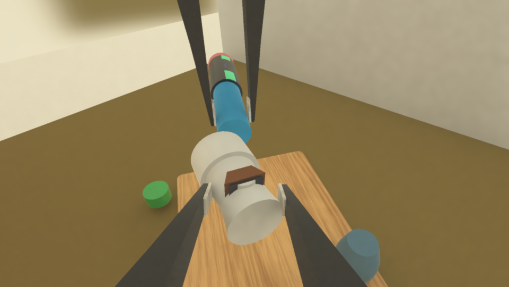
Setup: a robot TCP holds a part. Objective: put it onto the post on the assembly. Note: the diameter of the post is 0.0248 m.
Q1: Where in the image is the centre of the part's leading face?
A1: (218, 155)

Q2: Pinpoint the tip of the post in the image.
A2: (234, 134)

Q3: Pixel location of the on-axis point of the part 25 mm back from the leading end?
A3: (233, 181)

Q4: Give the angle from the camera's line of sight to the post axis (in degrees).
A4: 35

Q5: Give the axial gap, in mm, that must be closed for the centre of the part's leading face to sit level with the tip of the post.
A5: 29.2 mm

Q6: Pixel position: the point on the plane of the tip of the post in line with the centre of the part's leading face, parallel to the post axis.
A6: (216, 129)

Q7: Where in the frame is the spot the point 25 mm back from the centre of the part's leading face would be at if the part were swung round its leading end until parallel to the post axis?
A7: (221, 185)

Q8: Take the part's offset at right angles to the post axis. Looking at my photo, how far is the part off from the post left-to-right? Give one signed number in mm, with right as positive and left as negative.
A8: -12.4 mm

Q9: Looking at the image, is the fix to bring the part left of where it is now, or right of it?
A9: The fix is to bring it right.

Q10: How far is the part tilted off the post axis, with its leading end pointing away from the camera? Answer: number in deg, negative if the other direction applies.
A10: 1

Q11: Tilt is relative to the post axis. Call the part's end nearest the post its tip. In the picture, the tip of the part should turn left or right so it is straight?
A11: right

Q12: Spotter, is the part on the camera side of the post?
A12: Yes

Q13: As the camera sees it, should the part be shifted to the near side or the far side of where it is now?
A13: the far side
